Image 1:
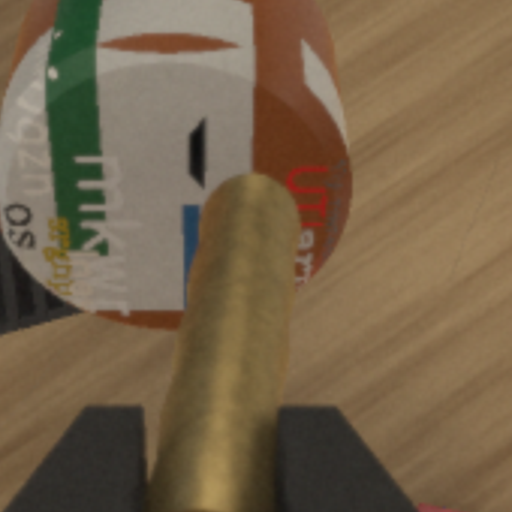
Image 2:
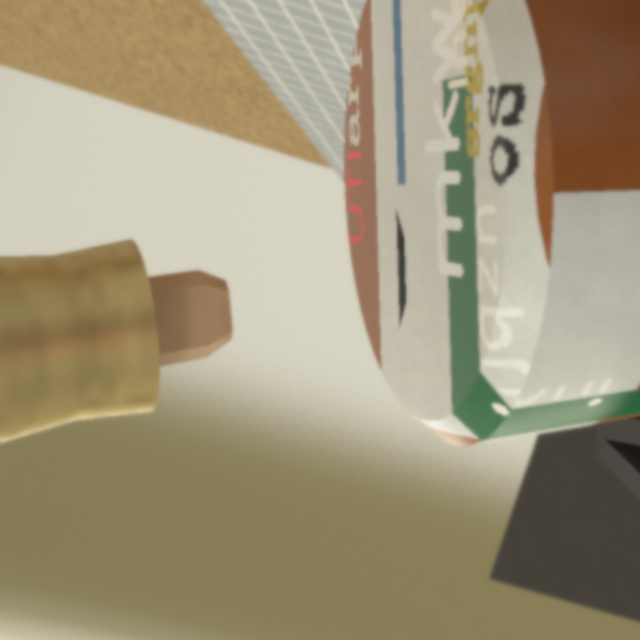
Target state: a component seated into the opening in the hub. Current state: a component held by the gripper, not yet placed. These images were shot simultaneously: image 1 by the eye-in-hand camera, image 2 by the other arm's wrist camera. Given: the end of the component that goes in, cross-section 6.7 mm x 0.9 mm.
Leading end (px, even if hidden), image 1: (254,196)
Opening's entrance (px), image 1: (196,155)
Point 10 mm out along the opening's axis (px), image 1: (195,211)
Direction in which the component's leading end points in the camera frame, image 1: [0.10, -0.63, 0.77]
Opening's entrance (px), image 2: (401,269)
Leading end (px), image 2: (229,310)
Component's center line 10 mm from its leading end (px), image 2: (76,335)
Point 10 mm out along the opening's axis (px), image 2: (261,279)
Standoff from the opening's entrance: 11.1 mm
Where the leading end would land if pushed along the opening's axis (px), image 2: (379,297)
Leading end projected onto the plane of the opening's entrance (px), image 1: (251,133)
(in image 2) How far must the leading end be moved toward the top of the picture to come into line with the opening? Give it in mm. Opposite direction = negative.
2.1
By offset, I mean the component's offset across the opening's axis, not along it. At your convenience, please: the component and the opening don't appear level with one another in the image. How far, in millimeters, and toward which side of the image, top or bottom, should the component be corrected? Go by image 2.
Toward the top, 2.1 mm
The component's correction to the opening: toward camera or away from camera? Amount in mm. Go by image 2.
Toward camera, 6.0 mm.
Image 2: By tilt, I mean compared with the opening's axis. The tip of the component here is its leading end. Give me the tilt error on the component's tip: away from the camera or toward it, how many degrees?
Away from the camera, 6°
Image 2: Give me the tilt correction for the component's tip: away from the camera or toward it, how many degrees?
Toward the camera, 6°
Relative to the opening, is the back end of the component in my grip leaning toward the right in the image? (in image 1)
No
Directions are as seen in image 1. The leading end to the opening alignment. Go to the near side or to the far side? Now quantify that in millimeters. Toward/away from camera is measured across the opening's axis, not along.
2.5 mm to the far side
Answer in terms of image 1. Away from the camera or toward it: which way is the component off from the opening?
toward
